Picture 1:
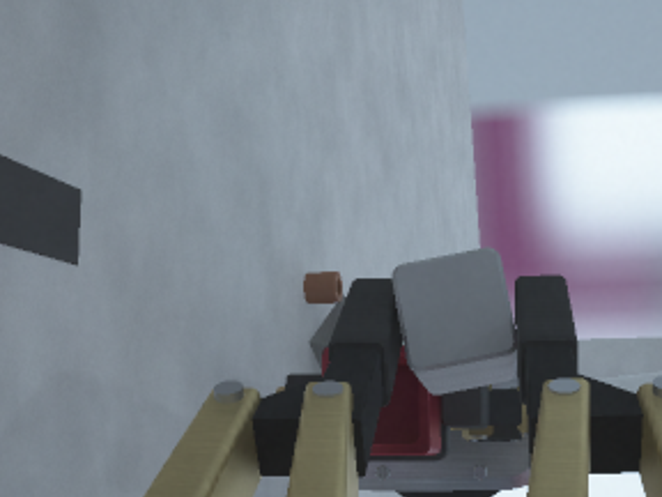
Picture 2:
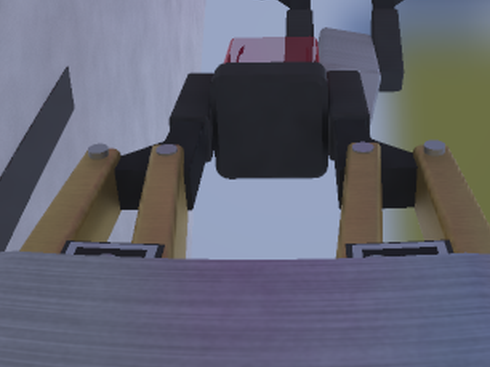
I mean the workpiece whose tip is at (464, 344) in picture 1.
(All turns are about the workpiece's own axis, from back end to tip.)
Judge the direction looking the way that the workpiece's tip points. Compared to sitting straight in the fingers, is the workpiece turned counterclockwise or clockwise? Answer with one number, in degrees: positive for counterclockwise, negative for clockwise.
10
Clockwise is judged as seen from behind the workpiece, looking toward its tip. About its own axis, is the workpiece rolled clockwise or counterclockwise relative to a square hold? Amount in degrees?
counterclockwise, 10°
